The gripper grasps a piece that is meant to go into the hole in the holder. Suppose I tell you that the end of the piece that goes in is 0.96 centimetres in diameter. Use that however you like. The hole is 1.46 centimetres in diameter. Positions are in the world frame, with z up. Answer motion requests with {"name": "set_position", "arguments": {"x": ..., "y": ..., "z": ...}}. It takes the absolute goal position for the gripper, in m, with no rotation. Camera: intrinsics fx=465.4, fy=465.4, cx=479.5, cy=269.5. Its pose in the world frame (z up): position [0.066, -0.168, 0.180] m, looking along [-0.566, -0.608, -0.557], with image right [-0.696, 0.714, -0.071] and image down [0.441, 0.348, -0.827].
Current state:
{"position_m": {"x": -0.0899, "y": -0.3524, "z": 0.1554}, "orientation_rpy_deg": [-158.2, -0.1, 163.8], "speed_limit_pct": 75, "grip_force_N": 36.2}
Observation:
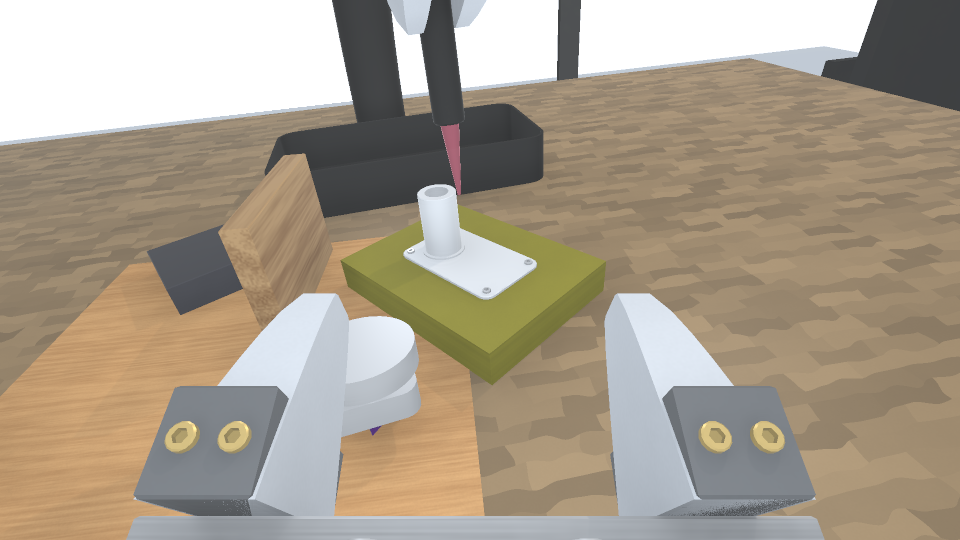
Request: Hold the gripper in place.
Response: {"name": "set_position", "arguments": {"x": -0.0899, "y": -0.3524, "z": 0.1554}}
